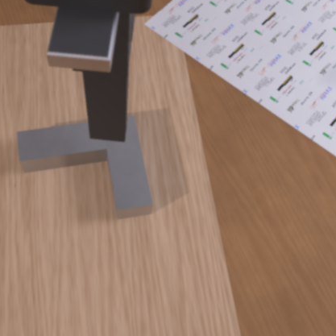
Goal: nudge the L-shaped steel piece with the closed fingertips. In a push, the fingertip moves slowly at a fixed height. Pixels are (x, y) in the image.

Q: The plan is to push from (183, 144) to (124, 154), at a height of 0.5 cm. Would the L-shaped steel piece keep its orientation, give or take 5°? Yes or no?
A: Yes
